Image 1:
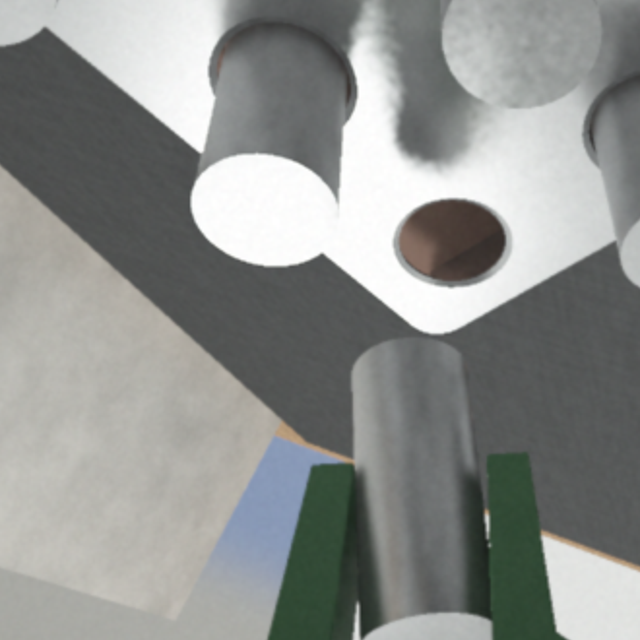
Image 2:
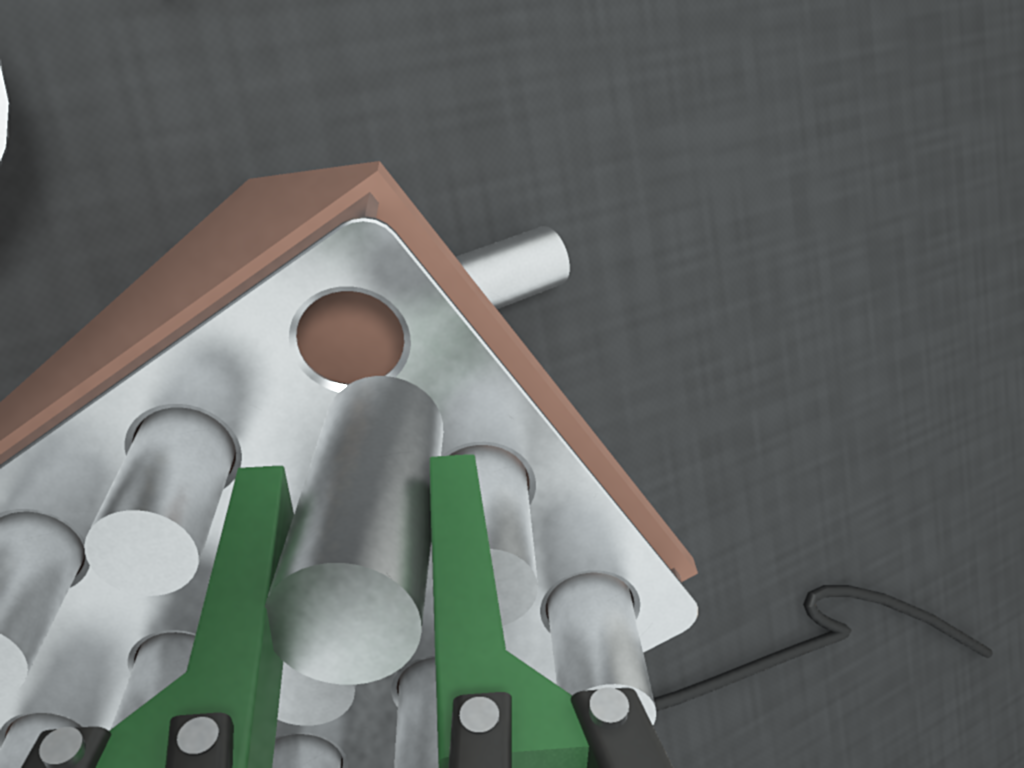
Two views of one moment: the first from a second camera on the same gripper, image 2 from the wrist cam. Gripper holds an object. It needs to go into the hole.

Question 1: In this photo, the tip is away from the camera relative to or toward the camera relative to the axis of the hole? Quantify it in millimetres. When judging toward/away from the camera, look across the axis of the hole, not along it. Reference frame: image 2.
toward, 2 mm
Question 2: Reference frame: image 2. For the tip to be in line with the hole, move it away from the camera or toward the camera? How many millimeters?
away, 2 mm
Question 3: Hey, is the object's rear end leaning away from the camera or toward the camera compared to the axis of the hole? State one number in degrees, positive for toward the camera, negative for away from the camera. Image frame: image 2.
2
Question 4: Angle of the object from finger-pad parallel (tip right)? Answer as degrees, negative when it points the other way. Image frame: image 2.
4
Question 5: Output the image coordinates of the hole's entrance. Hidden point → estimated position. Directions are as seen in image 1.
(453, 245)
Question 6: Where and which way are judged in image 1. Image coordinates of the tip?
(410, 374)
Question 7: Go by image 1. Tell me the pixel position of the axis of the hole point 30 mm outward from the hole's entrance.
(459, 353)
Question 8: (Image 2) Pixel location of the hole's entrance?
(350, 341)
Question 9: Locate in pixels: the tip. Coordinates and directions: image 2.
(384, 428)
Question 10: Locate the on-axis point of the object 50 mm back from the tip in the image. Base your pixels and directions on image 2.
(343, 619)
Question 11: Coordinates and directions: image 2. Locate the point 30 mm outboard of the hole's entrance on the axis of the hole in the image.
(335, 419)
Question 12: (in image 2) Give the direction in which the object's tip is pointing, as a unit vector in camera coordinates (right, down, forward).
[0.00, -0.47, 0.88]
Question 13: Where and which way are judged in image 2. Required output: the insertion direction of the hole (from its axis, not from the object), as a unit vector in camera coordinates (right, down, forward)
[-0.05, -0.51, 0.86]
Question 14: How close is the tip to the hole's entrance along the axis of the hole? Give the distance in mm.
34 mm
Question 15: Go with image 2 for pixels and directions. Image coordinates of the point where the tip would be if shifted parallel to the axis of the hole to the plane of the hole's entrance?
(394, 338)
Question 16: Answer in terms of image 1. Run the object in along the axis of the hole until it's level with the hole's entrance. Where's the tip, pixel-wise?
(409, 249)
